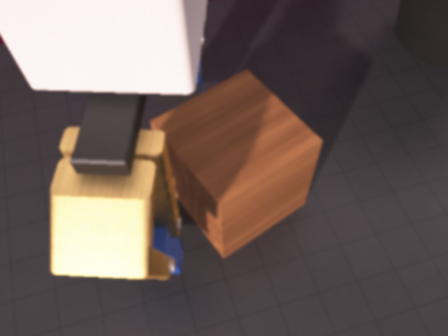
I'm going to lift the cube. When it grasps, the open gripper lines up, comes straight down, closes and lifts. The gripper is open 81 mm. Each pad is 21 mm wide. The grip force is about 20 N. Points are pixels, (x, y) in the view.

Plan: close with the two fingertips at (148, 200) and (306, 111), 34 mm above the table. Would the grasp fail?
No
